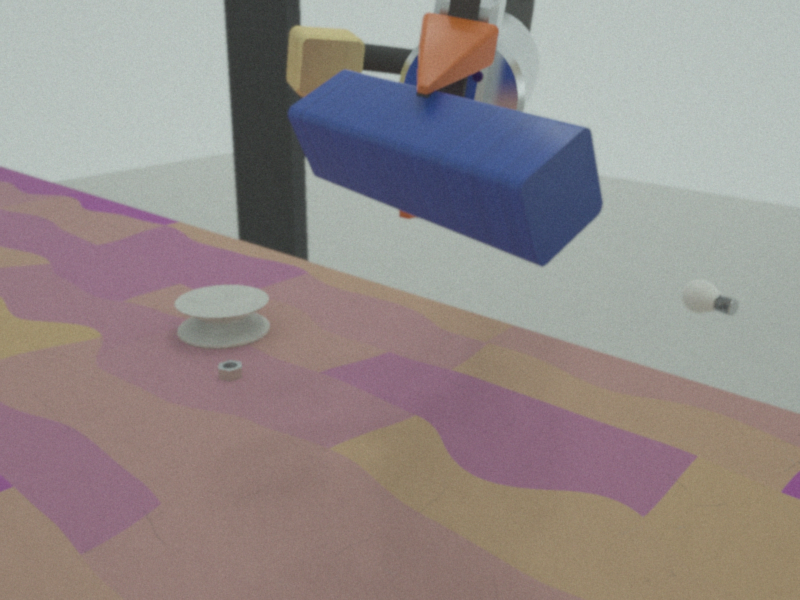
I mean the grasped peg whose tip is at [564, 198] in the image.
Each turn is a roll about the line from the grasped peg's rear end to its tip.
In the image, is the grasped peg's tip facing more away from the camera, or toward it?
toward
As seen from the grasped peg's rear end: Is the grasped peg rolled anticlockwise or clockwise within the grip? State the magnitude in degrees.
clockwise, 27°
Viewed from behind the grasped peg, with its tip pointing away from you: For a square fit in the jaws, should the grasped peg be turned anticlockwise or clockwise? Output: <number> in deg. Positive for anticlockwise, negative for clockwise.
+27
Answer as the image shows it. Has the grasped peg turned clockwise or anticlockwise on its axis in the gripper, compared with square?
anticlockwise
